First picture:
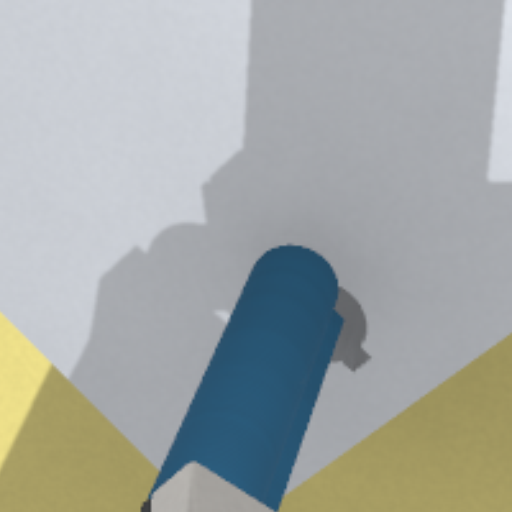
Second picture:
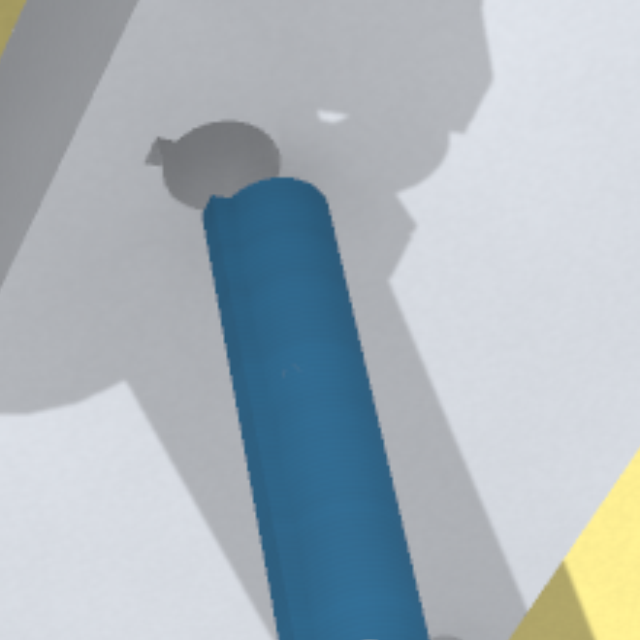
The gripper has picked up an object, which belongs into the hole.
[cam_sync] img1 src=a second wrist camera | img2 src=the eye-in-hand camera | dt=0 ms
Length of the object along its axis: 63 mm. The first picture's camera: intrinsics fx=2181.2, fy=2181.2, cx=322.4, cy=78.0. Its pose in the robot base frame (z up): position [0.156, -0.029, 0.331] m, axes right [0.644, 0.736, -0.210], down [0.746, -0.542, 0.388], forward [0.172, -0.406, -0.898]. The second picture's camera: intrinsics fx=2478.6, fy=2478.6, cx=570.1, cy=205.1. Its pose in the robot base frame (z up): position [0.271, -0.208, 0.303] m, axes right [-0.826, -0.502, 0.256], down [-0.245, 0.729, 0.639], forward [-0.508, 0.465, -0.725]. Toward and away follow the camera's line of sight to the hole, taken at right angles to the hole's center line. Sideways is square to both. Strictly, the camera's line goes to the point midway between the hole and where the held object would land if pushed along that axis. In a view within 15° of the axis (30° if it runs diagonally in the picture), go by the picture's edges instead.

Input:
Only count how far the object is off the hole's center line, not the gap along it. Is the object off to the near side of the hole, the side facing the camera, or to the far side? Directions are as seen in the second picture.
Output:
far
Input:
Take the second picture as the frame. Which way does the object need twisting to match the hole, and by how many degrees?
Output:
Clockwise, 3°
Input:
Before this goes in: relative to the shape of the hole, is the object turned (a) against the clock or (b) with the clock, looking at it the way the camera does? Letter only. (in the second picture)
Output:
a
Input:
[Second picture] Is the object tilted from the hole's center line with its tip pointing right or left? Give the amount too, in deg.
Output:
2° right
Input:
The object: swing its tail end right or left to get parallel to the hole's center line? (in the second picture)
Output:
right
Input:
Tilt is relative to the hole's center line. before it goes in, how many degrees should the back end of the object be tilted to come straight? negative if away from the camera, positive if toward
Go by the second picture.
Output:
+3°
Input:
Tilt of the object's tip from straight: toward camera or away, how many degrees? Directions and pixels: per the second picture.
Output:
Toward, 3°
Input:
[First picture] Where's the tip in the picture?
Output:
[294, 285]
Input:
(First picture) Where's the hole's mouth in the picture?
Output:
[320, 323]
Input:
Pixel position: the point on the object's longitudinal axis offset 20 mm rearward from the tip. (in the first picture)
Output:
[248, 396]
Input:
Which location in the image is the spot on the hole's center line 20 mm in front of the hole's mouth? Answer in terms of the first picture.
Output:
[266, 447]
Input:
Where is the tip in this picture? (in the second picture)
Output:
[274, 215]
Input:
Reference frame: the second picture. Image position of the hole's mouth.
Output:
[221, 168]
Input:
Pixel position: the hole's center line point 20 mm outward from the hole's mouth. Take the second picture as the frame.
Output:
[269, 363]
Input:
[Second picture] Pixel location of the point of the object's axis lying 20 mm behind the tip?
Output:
[318, 427]
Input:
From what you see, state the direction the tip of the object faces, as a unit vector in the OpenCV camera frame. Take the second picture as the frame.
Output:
[-0.23, -0.69, 0.69]
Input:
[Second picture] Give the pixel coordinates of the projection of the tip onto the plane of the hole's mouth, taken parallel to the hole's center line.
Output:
[270, 199]
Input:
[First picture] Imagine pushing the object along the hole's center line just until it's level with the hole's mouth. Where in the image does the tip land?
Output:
[298, 275]
